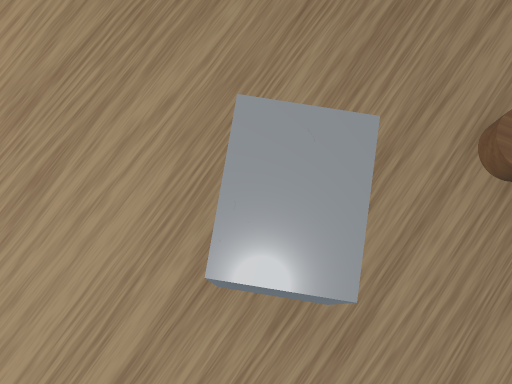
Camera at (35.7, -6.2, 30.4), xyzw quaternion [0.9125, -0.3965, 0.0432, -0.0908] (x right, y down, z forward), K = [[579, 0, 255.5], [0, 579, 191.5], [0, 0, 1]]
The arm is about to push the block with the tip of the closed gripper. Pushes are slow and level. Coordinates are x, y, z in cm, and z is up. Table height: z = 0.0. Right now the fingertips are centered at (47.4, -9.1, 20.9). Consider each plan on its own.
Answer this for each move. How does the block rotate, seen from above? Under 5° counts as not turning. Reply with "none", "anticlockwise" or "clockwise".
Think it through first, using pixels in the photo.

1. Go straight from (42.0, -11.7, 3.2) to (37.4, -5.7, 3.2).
Center of mass: (288, 212)
Path: (431, 291) to (270, 274)
Looking along the push, its line passes 2.8 cm left of the center of mass.
Pushing on the left turns it clockwise.
Answer: clockwise

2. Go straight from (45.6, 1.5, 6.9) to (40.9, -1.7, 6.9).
Center of mass: (288, 212)
Path: (278, 20) to (258, 142)
Looking along the push, its line passes 1.8 cm right of the center of mass.
Pushing on the right turns it counterclockwise.
Answer: anticlockwise
